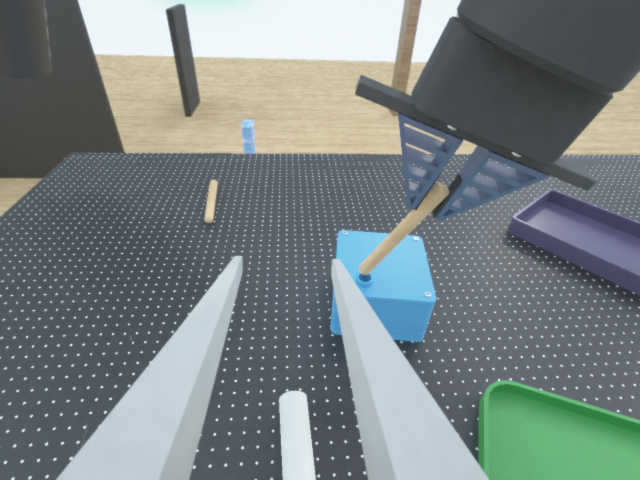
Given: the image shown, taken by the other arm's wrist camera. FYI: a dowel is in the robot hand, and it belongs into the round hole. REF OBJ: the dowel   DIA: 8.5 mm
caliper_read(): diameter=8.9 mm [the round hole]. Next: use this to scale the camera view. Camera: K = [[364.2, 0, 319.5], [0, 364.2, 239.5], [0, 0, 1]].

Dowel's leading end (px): (361, 272)
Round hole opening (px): (364, 277)
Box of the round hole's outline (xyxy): [358, 272, 371, 281]
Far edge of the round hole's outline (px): (365, 272)
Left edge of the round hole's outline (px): (358, 276)
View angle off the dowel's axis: 55°
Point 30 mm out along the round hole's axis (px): (370, 242)
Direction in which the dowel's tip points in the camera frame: [-0.50, 0.64, 0.59]
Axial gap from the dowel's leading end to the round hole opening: 3.0 mm
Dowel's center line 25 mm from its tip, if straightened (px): (365, 243)
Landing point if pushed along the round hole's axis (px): (361, 275)

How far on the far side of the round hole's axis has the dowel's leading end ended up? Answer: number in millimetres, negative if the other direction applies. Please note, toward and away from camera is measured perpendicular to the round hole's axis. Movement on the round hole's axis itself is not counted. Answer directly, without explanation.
1.1

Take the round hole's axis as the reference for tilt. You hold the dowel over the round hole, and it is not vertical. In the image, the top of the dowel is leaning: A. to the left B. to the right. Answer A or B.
B

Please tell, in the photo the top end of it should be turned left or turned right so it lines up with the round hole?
left
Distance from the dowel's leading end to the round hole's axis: 2.8 mm
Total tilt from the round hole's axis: 28°
